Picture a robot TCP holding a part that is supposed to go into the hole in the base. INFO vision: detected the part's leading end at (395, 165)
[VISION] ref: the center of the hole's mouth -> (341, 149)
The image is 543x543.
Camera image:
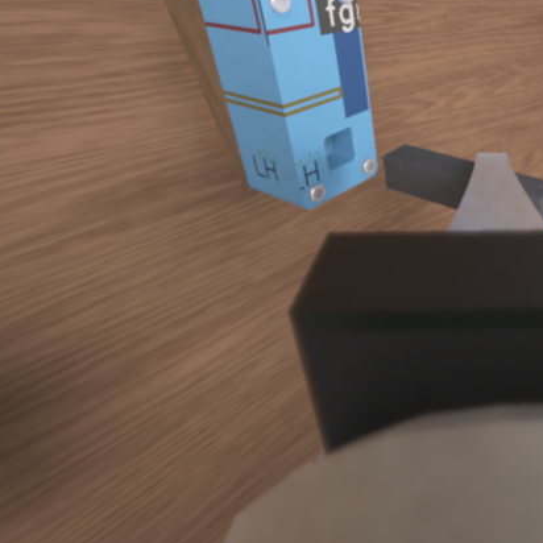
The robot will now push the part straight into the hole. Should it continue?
Yes. It's lined up and straight, so guide it straight in.

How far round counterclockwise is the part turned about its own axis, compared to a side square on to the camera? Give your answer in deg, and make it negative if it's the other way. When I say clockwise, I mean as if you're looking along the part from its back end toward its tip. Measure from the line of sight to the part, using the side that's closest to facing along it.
32

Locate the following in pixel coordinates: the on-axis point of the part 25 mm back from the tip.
(455, 182)

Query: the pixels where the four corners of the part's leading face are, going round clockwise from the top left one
(382, 156), (405, 144), (407, 174), (386, 186)

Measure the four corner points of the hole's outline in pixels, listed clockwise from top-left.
(324, 138), (352, 127), (356, 159), (330, 172)

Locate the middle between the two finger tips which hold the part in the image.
(491, 185)

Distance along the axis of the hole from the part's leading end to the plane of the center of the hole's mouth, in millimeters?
26 mm

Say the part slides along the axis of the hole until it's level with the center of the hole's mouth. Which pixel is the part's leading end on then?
(341, 149)

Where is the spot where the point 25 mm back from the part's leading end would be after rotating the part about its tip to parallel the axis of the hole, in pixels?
(455, 182)
